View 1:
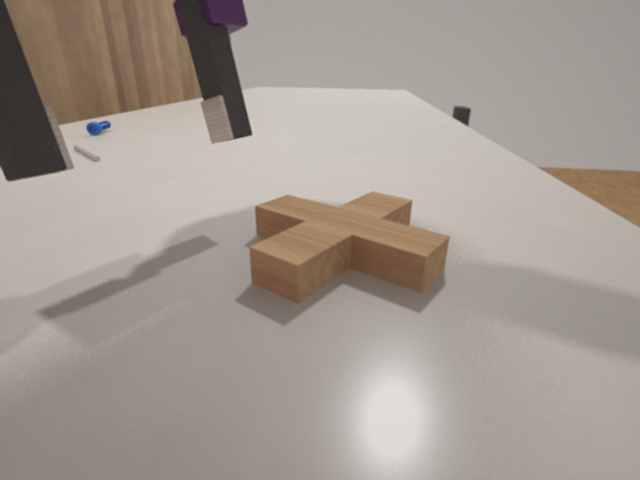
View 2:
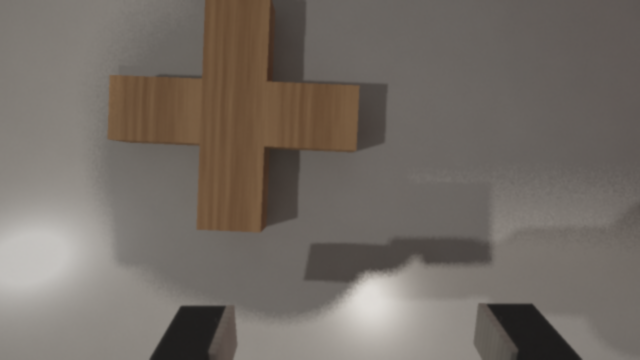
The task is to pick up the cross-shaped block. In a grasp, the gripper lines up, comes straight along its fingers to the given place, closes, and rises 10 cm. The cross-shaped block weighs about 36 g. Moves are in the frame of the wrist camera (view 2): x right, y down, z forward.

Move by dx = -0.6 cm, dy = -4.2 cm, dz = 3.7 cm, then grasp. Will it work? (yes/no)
no
